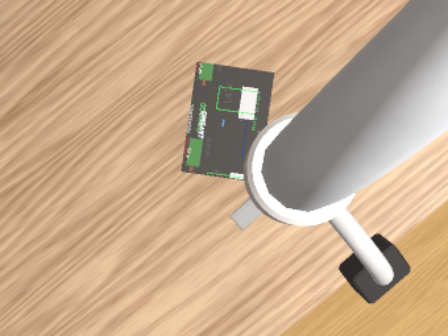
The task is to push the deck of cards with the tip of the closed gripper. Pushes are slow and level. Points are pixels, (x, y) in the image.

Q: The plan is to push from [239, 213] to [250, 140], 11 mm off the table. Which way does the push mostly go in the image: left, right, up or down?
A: up

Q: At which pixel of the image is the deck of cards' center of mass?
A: [227, 122]

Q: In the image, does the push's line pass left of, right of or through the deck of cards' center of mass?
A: Right of it

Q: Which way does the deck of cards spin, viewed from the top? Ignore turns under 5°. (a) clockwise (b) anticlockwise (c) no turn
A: b
